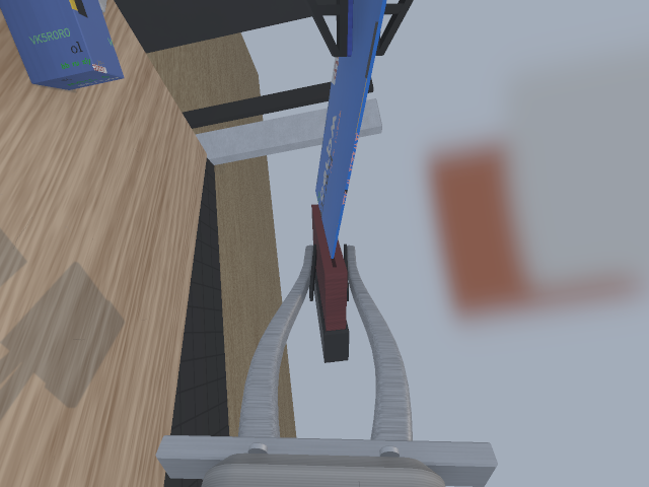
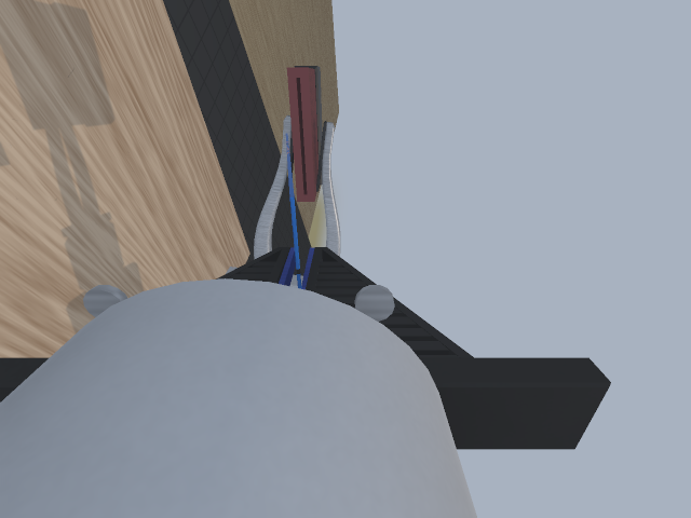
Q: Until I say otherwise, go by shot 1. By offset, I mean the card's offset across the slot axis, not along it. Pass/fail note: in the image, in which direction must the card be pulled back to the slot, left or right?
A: Right
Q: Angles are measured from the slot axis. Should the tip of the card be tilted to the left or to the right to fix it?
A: The tip should be tilted to the right.
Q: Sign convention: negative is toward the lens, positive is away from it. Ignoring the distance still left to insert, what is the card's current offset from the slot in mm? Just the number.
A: -20.7
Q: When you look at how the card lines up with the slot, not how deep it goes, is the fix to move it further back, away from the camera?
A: Yes
